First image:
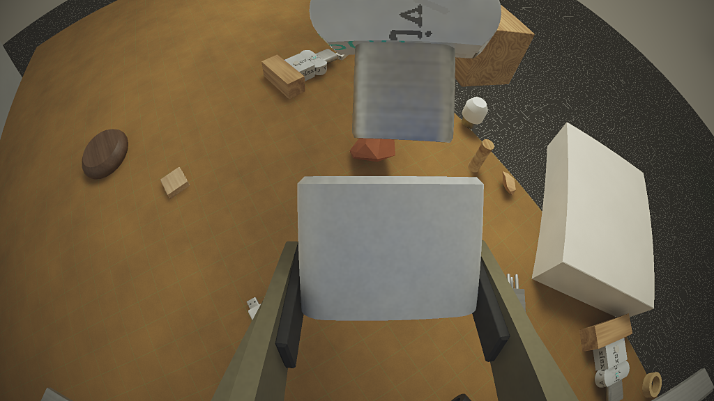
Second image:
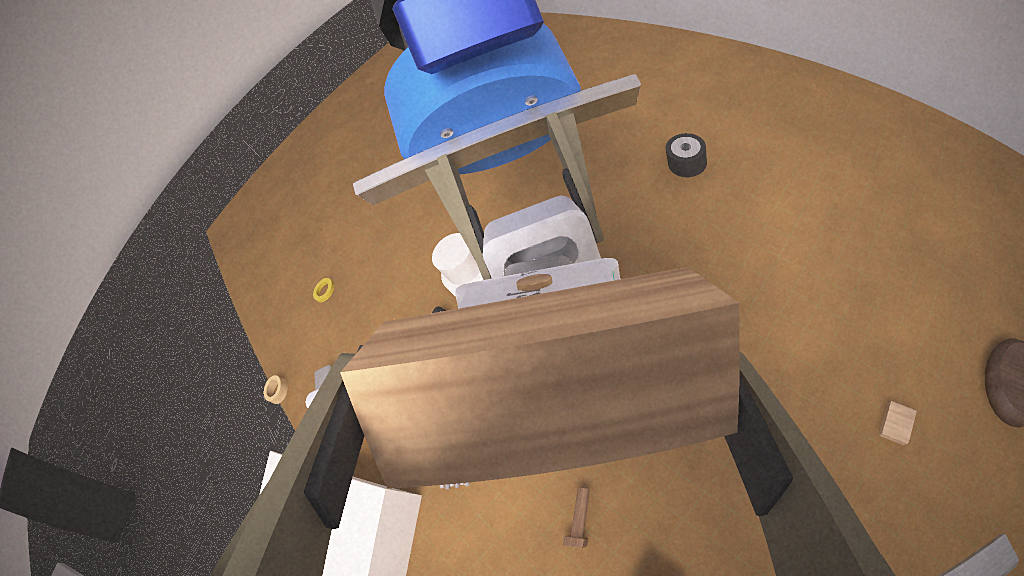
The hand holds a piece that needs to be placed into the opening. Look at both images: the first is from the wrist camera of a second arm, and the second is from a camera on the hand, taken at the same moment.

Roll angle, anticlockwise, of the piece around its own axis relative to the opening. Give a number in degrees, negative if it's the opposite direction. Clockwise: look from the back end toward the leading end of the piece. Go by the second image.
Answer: -9.8
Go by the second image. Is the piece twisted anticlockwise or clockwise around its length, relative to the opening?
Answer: Clockwise
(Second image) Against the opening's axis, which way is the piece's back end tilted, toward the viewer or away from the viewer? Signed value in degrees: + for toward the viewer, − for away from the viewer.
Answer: 7.4
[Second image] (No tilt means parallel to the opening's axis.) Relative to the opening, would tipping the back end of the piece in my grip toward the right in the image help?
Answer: Yes
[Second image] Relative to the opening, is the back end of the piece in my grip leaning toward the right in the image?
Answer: No
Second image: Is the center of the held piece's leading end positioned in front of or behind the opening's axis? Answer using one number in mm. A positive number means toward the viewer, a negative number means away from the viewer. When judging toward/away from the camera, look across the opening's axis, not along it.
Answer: -0.2
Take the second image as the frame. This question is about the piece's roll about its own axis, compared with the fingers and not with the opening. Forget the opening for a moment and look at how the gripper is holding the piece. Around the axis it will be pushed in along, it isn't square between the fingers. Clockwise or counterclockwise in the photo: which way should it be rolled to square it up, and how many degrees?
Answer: clockwise, 11.5 degrees
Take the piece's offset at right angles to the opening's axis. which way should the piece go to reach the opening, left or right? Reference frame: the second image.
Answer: right
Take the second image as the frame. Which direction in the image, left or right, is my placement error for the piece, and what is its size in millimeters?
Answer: Left, 2.1 mm
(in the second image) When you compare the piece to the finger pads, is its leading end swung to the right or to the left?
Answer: Right
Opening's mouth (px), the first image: (392, 177)
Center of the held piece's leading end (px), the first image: (402, 139)
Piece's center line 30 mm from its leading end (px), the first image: (405, 11)
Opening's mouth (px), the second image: (541, 260)
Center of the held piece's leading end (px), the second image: (538, 271)
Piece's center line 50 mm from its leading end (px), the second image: (542, 329)
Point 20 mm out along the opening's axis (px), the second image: (548, 283)
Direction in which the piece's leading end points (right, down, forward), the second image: [0.02, -0.27, 0.96]
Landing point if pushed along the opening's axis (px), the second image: (535, 263)
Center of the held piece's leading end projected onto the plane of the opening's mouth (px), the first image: (402, 177)
